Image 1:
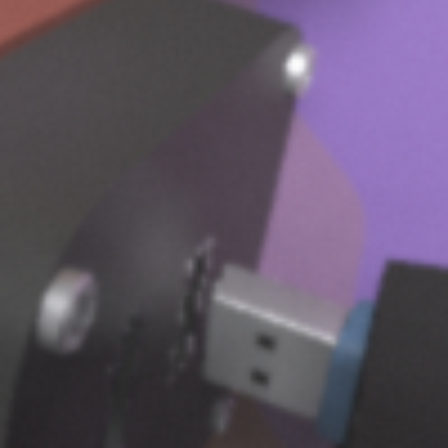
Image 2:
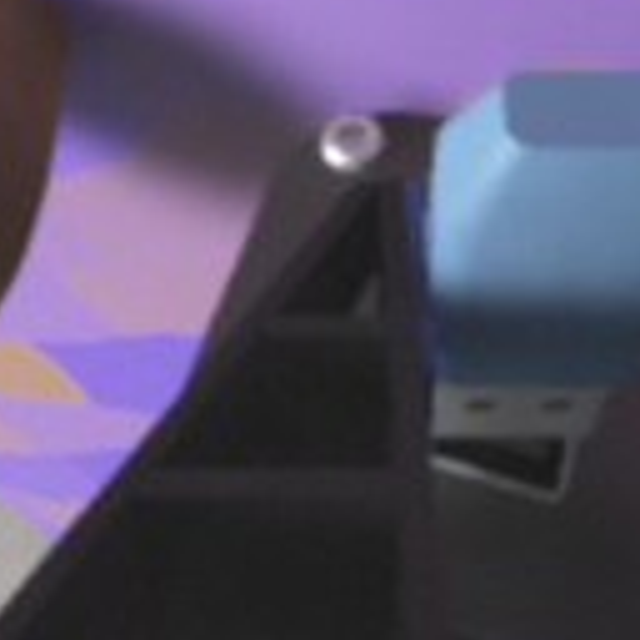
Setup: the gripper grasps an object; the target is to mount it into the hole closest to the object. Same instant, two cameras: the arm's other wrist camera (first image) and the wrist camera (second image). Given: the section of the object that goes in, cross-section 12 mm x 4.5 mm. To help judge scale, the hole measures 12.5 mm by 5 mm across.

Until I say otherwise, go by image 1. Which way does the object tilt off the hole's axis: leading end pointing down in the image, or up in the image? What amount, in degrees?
up, 2 deg
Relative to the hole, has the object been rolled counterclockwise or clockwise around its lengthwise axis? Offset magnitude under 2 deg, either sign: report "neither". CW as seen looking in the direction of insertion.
counterclockwise
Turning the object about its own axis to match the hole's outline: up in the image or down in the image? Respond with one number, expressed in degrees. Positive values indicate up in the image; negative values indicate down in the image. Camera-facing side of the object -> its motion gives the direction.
19
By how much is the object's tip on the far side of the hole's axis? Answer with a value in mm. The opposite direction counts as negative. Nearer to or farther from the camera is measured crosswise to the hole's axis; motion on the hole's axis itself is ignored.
2
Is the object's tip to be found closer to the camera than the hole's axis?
no
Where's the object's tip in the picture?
(214,321)
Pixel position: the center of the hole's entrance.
(189,312)
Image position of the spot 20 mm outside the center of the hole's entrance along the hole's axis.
(398,383)
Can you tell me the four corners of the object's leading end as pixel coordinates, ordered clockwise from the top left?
(229,261), (219,345), (200,378), (209,295)
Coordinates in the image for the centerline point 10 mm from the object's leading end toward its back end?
(315,359)
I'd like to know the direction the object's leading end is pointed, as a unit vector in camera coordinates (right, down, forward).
[-0.94, -0.35, 0.03]
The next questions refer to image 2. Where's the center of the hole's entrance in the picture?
(480,437)
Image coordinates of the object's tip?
(506,407)
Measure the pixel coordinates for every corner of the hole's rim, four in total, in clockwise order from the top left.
(408,382), (570,432), (556,495), (388,442)
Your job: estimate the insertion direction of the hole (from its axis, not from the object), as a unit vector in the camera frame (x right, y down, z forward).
[0.01, 0.62, 0.79]
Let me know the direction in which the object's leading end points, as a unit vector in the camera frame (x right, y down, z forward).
[0.00, 0.59, 0.80]
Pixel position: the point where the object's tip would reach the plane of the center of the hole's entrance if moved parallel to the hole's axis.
(504,418)
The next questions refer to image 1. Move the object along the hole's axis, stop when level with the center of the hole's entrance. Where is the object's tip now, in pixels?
(194,314)
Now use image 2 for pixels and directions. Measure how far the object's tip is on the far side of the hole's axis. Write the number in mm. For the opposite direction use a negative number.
2
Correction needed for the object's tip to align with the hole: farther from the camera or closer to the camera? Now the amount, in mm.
closer, 2 mm
